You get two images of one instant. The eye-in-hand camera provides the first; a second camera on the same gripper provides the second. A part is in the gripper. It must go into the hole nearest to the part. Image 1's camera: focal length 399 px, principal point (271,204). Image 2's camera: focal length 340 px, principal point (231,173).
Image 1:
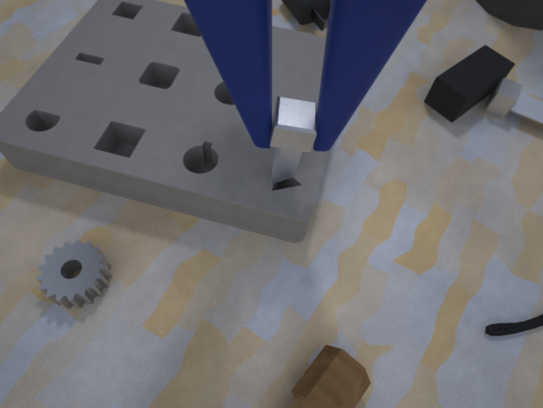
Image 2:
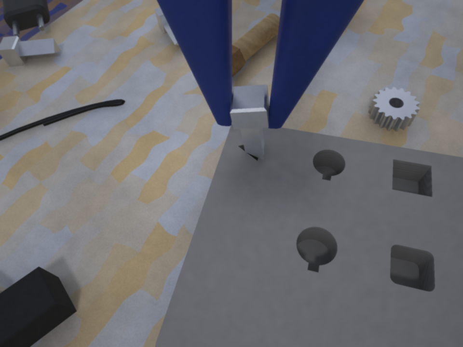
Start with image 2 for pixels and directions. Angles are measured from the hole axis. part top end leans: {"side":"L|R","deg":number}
{"side":"L","deg":6}

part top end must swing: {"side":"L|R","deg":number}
{"side":"R","deg":6}

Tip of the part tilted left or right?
Right

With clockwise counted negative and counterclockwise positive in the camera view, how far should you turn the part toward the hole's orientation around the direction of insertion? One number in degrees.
-11°

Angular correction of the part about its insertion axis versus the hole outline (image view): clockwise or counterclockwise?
clockwise

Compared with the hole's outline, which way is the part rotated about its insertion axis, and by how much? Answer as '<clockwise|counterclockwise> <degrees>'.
counterclockwise 11

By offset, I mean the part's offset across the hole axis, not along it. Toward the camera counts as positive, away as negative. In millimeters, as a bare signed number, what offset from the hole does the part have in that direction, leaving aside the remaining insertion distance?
2

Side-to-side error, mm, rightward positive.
2 mm

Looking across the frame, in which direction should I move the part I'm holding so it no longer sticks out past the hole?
To the left.

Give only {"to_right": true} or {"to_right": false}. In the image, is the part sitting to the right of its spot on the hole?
{"to_right": true}
